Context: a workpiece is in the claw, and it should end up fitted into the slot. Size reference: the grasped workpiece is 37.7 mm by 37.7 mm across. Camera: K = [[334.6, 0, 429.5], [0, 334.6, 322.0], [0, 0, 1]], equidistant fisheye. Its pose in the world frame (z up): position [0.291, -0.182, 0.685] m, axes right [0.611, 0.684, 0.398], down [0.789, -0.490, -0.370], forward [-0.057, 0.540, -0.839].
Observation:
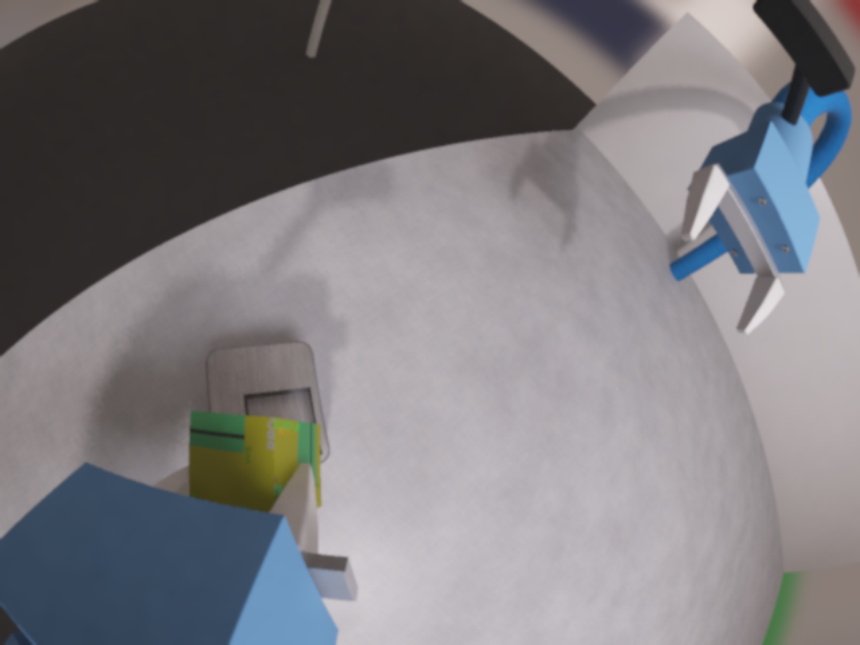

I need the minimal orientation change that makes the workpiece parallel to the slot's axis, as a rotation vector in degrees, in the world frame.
[-22, 14, 0]
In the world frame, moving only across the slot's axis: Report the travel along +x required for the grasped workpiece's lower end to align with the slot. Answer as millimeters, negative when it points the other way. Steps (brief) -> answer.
Move right ≈ -2.5 mm, along [0.67, 0.75, 0.00]
Move down in the image ≈ -19.7 mm, along [0.75, -0.67, 0.00]
x: -2.5 × 0.67 + -19.7 × 0.75 = -16.4 mm
Final answer: -16.4
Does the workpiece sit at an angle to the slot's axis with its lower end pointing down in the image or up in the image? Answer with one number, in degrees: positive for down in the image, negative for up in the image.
-4
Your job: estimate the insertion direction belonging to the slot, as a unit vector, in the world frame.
[0.00, 0.00, -1.00]
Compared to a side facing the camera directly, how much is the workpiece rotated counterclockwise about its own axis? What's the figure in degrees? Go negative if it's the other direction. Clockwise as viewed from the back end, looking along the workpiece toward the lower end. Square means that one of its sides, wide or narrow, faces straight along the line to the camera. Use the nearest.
-10
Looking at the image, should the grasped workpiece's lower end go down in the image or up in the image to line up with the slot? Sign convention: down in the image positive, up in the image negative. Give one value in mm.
-19.7
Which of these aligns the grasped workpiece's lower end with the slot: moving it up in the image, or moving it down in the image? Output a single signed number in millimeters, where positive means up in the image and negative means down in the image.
19.7
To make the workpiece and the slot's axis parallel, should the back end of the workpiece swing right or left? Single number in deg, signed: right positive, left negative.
25
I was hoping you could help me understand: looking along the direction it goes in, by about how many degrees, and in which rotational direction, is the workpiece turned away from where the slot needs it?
12° clockwise
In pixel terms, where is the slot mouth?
(282, 425)
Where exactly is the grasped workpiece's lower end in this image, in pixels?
(283, 462)
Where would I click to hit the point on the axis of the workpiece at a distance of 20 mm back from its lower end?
(261, 464)
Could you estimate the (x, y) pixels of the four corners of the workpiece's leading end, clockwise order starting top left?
(250, 420), (320, 424), (321, 506), (250, 496)
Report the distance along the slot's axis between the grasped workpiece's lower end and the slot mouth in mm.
Unclear from nearly end-on: probably 24 to 44 mm. A side view would settle it.
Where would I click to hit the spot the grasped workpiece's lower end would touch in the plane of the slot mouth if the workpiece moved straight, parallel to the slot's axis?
(283, 461)
